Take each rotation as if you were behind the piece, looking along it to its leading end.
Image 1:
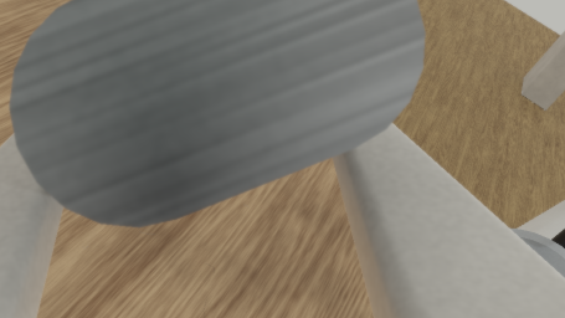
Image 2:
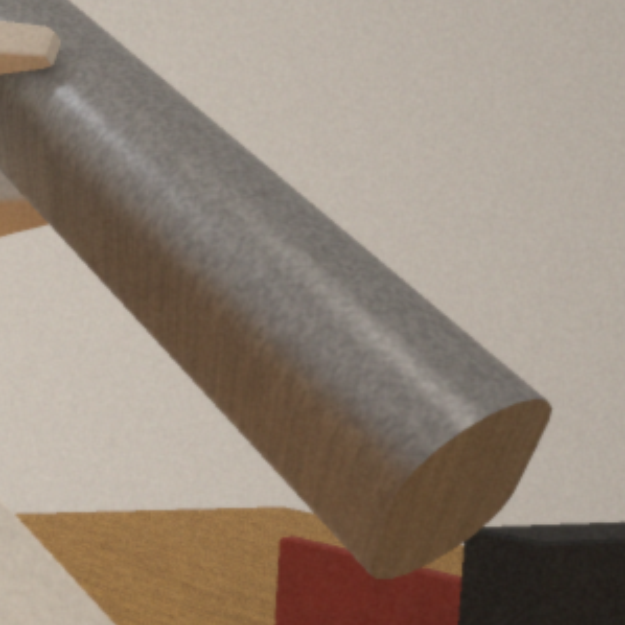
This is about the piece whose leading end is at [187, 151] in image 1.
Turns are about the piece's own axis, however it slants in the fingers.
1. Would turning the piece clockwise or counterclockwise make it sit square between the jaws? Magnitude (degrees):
19.6° clockwise
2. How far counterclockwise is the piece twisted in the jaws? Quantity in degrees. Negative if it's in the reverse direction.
19.6
